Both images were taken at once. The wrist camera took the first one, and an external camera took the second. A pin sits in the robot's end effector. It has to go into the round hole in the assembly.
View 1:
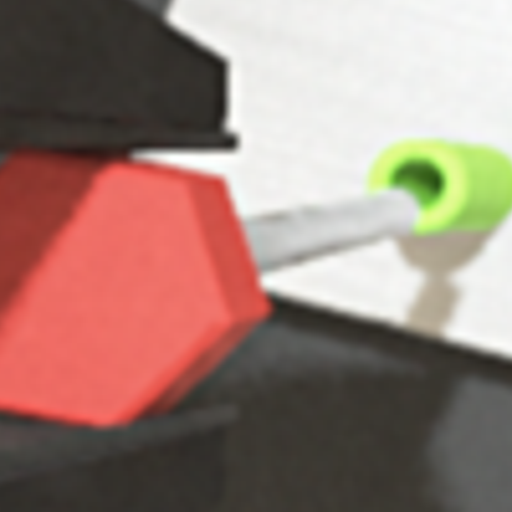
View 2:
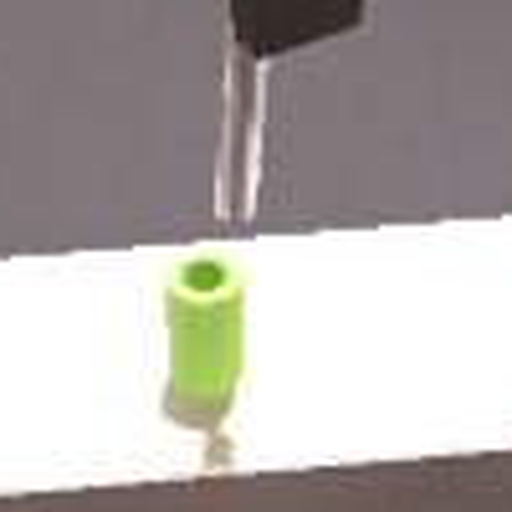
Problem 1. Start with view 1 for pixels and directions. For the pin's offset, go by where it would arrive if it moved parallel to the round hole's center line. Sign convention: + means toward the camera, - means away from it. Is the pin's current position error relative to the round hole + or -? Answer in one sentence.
The error is +.
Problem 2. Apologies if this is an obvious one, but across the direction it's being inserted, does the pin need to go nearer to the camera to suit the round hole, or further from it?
further
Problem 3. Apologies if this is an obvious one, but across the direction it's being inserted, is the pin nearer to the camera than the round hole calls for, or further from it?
nearer
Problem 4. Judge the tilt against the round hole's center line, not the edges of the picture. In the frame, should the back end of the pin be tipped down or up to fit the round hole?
up
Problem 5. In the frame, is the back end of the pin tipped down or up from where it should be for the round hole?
down
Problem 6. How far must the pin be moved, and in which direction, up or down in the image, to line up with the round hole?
2.4 mm up
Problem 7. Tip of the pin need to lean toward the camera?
Yes
